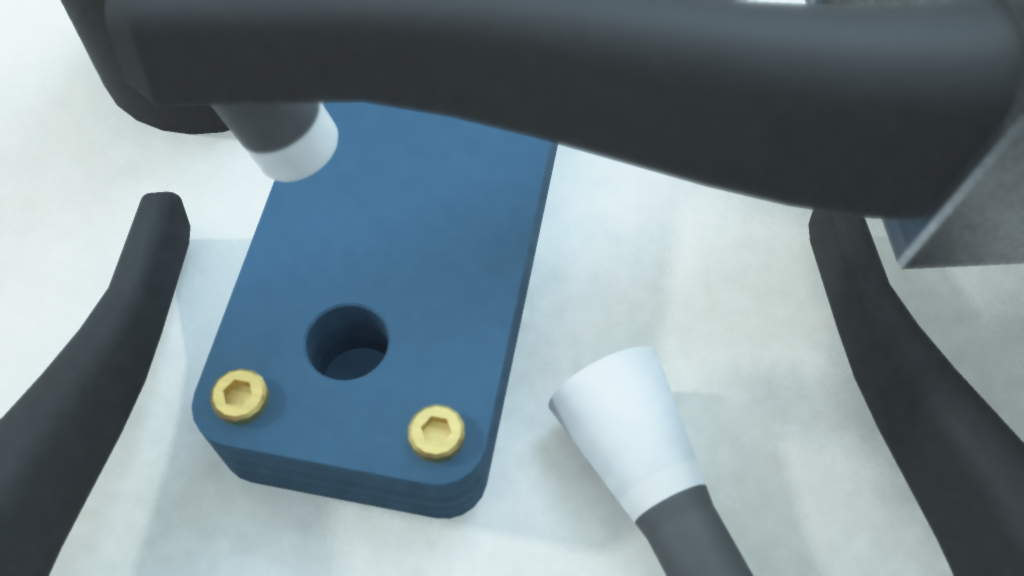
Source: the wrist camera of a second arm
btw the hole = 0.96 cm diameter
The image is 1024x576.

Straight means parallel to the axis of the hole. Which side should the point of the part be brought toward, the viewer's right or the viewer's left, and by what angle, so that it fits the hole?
The viewer's left, 14°
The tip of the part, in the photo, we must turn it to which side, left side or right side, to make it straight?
left
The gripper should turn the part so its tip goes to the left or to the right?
So the tip goes to the left.
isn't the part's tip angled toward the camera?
yes
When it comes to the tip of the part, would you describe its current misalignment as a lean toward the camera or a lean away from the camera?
Toward
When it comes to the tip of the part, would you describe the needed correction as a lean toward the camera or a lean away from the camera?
Away
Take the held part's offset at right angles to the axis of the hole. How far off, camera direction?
8.8 mm too far from the camera.
